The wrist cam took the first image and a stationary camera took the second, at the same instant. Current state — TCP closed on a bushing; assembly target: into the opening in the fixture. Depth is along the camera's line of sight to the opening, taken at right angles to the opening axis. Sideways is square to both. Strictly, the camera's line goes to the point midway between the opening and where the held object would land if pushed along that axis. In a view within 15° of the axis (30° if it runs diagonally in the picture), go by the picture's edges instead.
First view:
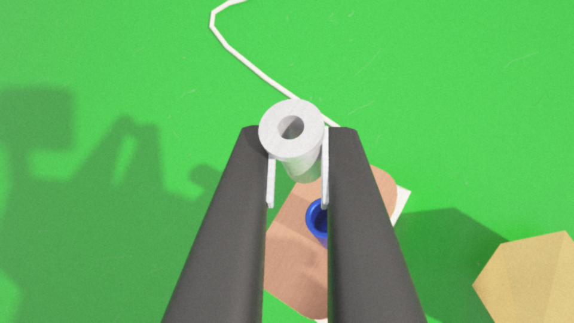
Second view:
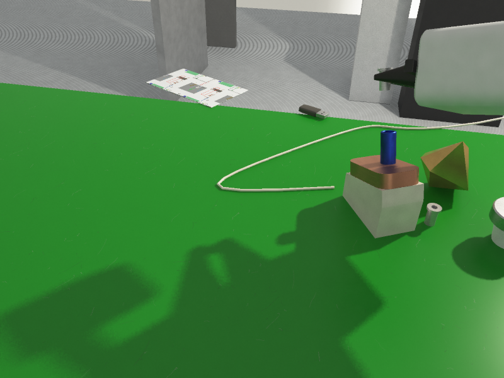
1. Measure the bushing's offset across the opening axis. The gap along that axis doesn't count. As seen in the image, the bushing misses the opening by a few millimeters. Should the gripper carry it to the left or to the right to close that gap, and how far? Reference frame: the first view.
To the left, 2 mm
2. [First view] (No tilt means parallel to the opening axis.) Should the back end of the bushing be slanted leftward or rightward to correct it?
It should be slanted leftward.
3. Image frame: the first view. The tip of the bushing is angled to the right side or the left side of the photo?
It is angled to the left side.
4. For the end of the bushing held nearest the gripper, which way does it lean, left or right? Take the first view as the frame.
right
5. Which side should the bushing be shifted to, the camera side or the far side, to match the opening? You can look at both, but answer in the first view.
The camera side, 3 mm.
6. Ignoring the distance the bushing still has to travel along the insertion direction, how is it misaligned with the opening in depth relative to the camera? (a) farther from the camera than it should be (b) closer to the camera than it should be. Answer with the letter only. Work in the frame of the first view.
a
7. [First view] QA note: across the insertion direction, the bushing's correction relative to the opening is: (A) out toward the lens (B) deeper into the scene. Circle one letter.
A
